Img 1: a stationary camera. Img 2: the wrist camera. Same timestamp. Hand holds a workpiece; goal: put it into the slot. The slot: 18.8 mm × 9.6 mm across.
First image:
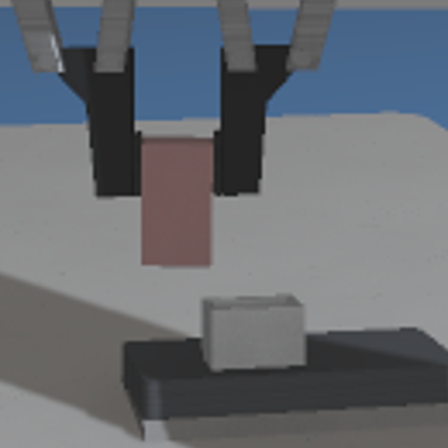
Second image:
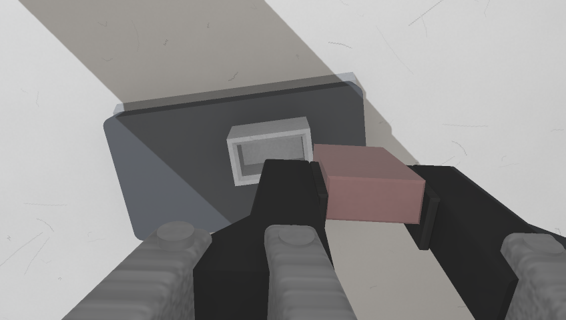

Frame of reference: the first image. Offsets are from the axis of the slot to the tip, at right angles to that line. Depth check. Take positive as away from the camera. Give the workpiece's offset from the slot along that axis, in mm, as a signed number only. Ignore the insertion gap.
-4
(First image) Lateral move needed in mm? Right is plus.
19 mm
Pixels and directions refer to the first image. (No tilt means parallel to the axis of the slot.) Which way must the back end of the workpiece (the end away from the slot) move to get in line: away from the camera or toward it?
Away from the camera
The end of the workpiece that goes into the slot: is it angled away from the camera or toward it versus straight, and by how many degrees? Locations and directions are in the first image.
Away from the camera, 6°
